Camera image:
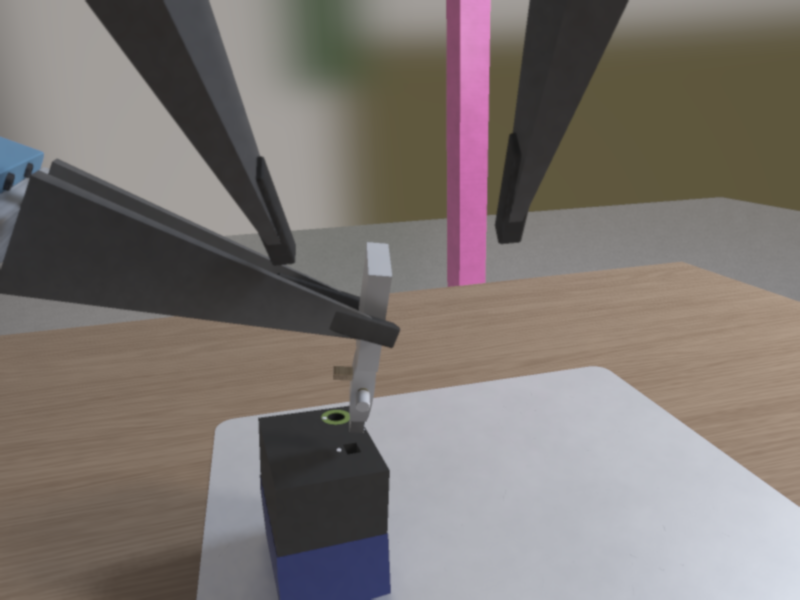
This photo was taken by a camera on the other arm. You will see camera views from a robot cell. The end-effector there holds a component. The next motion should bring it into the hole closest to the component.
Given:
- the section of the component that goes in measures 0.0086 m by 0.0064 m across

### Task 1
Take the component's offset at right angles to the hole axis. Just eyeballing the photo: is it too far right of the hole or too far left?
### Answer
It's too far right.
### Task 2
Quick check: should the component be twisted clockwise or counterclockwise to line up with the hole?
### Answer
counterclockwise
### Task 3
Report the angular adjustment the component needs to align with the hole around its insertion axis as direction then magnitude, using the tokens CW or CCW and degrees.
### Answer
CCW 14
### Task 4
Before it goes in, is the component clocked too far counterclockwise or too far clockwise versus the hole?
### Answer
clockwise
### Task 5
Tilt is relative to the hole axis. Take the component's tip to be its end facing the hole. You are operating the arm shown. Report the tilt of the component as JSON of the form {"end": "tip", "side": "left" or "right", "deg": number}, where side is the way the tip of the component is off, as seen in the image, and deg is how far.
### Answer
{"end": "tip", "side": "left", "deg": 5}
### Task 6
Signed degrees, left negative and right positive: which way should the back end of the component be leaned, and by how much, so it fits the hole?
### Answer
-5°
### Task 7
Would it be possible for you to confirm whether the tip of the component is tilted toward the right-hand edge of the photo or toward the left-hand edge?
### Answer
It is tilted toward the left-hand edge.
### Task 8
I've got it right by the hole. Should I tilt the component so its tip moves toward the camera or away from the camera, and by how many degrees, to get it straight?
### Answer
Tip toward the camera, 17°
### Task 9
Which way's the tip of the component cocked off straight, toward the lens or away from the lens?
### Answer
Away
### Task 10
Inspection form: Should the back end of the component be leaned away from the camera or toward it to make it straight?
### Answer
The back end should be leaned 17° away from the camera.
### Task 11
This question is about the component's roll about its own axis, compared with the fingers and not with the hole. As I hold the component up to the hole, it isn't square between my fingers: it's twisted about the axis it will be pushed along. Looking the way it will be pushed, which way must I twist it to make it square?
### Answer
Counterclockwise
